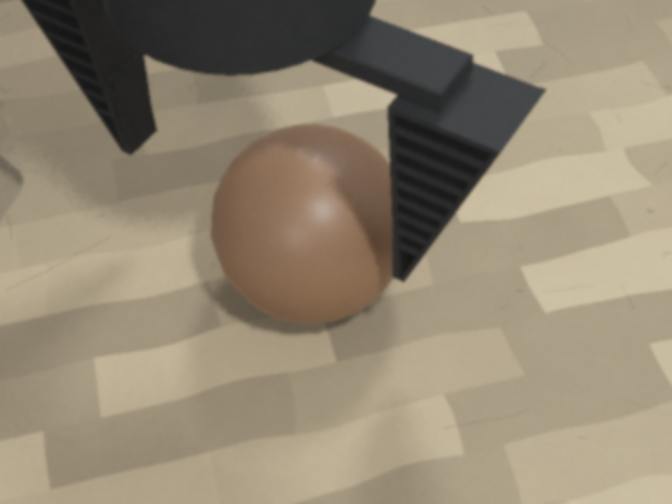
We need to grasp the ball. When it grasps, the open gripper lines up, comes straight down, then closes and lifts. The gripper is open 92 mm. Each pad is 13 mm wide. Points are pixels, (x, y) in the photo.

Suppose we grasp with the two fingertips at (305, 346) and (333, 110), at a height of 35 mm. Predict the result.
It's held firmly, and lifts cleanly.
